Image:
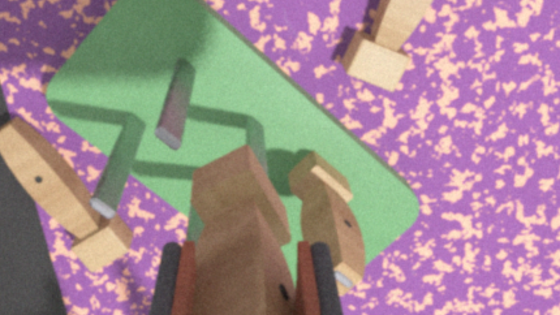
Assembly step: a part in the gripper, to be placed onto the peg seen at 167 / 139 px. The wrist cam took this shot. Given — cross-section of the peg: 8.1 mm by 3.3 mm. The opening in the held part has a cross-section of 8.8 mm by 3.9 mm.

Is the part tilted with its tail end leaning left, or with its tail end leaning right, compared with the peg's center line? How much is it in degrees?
Right, 1 degree
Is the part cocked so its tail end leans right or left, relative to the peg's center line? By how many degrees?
Right, 1 degree
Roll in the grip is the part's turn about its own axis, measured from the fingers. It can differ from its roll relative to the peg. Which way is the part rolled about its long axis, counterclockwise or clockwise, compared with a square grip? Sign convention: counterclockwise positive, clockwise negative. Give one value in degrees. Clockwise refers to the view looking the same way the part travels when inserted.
28
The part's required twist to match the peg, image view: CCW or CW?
CCW
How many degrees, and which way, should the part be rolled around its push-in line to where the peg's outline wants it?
19° counterclockwise.
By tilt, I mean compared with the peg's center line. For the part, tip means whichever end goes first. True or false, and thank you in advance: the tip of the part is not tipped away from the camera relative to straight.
False
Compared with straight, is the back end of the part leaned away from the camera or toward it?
Toward the camera
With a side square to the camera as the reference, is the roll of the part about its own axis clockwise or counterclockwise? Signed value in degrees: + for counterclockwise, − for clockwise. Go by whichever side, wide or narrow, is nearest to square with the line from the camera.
26
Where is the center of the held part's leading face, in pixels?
(240, 191)
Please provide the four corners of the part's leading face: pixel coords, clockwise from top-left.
(191, 171), (247, 142), (287, 210), (232, 237)
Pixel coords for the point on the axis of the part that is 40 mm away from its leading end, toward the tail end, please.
(245, 297)
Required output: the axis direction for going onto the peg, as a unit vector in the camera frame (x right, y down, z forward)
[-0.01, -0.38, 0.92]
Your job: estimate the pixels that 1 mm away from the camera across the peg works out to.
3.5
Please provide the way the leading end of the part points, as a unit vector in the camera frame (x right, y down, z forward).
[-0.03, -0.36, 0.93]
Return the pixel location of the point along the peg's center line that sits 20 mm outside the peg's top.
(158, 173)
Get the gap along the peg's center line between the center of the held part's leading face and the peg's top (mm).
27.9 mm
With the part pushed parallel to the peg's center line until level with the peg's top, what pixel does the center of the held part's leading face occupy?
(240, 141)
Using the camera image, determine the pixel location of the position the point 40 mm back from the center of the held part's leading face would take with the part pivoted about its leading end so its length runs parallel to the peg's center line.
(240, 302)
